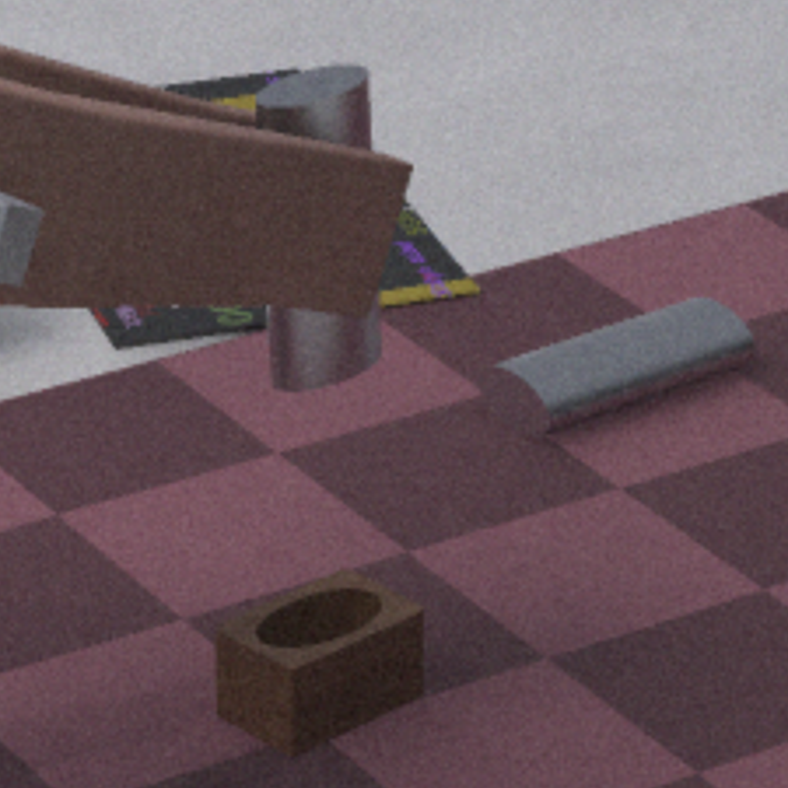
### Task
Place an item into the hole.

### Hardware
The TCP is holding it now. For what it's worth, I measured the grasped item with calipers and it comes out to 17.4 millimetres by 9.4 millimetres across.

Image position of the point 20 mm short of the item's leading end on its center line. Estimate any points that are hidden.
[319, 227]

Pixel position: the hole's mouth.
[319, 617]

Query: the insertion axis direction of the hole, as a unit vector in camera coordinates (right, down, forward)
[-0.03, 0.91, 0.41]

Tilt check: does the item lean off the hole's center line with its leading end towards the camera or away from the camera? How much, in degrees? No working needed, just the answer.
1 deg towards

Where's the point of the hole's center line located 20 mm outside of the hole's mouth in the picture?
[318, 484]

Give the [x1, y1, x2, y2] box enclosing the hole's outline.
[256, 588, 382, 647]

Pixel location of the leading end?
[326, 367]

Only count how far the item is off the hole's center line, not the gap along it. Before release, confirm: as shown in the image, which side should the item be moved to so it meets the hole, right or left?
Left

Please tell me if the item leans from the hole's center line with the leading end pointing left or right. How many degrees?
2 deg right

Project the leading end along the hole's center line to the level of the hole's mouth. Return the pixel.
[328, 621]
